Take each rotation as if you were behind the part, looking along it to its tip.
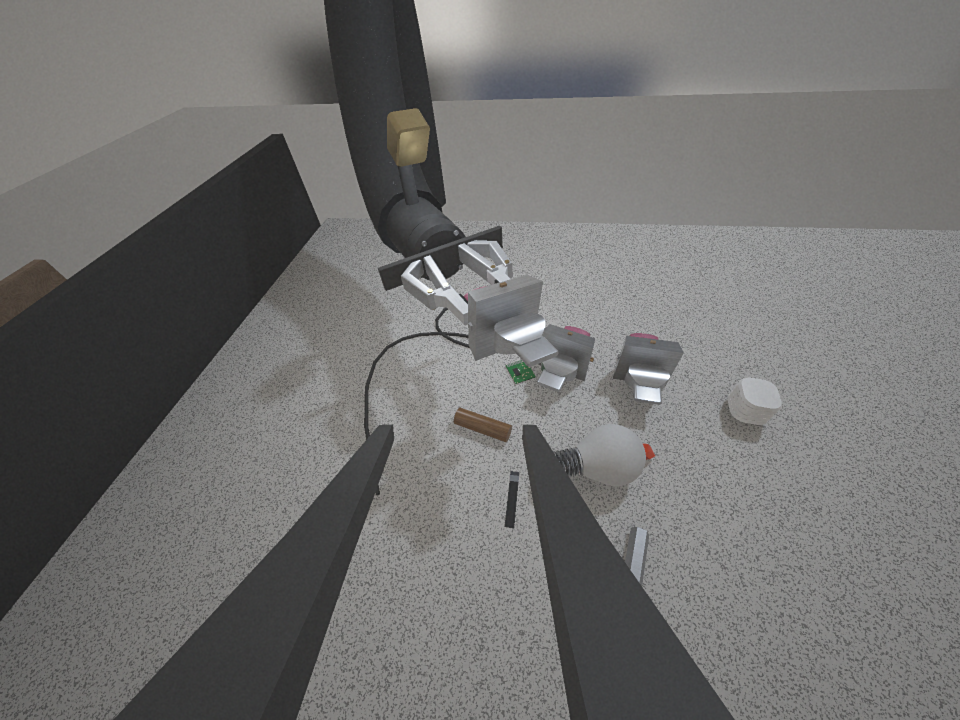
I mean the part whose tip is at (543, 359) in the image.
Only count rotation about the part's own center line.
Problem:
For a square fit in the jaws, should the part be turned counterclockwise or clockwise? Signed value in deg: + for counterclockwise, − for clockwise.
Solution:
-6.1
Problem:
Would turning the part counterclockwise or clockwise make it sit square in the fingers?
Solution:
Clockwise
